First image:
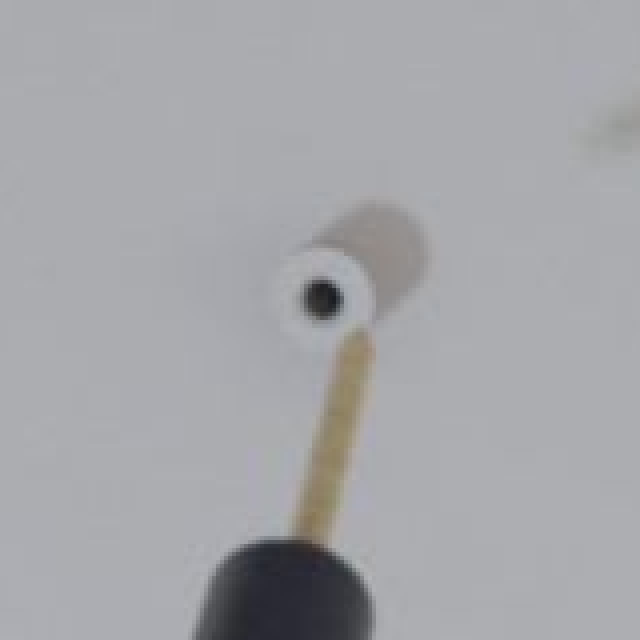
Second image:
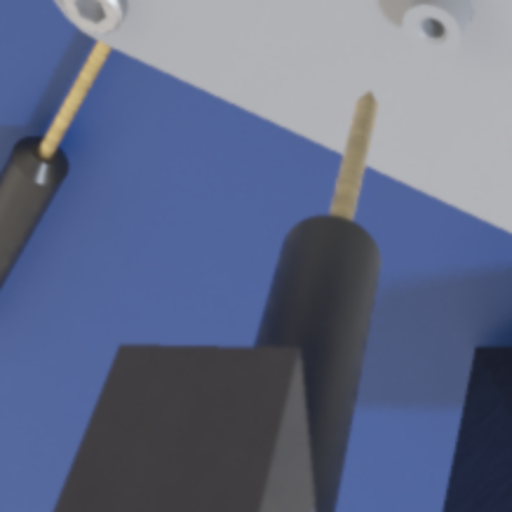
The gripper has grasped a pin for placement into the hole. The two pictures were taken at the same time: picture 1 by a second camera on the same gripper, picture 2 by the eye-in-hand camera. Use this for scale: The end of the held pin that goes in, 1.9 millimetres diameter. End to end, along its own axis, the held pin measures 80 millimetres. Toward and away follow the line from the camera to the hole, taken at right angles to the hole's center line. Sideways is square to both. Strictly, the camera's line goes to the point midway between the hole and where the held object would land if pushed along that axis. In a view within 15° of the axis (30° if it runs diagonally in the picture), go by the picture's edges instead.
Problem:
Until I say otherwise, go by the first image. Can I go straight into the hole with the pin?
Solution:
Not yet. Tilt the pin's back end 4.6° to the right and 19.7° toward the top of the picture, pivoting on its tip. Shift the pin 2.7 mm to the left and 0.6 mm toward the top of the picture. Then slide it straight in.
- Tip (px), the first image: (362, 327)
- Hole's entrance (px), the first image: (322, 299)
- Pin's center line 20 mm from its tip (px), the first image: (316, 510)
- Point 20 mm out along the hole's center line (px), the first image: (299, 327)
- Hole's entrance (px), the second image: (431, 30)
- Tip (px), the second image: (370, 92)
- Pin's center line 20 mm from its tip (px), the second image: (345, 198)
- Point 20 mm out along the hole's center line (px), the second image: (365, 175)
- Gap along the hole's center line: 11.6 mm
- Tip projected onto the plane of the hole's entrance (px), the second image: (408, 11)
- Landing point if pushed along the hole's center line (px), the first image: (371, 311)
